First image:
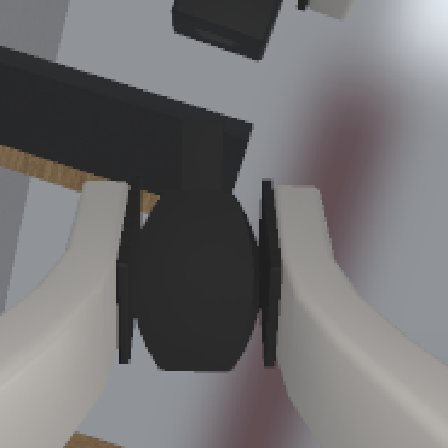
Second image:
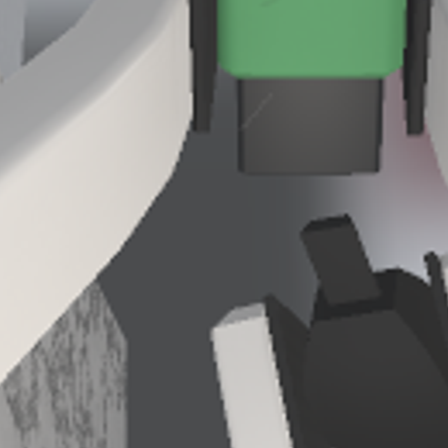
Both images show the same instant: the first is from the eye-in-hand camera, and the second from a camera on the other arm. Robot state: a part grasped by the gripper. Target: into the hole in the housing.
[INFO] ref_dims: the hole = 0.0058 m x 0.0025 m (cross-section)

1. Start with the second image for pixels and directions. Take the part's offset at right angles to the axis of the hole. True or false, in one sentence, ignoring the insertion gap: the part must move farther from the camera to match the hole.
False, it must not move farther from the camera.
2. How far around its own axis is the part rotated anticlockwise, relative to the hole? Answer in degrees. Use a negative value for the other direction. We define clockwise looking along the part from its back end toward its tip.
+8
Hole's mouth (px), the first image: [216, 38]
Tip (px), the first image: [203, 122]
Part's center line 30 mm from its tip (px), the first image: [197, 370]
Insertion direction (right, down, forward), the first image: [0.34, -0.92, 0.21]
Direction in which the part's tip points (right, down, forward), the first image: [0.02, -0.97, 0.22]
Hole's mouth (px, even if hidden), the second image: [308, 150]
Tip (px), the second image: [327, 223]
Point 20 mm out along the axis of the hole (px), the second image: [306, 328]
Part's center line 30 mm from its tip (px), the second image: [415, 441]
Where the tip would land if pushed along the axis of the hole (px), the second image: [329, 133]
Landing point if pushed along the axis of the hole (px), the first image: [230, 49]
